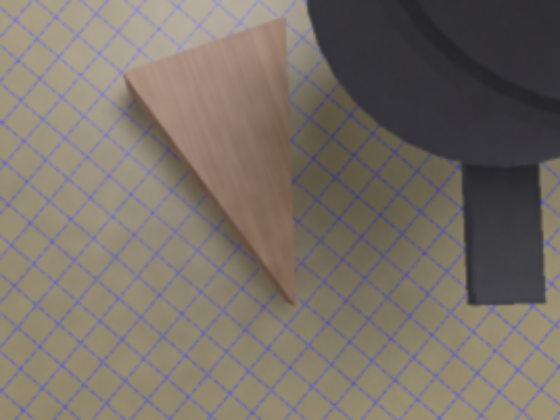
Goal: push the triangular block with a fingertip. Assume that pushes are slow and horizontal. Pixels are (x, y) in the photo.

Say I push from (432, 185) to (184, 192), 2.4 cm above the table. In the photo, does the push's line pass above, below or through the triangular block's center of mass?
Below it

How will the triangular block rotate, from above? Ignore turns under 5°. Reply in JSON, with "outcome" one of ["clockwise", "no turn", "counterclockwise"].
{"outcome": "clockwise"}
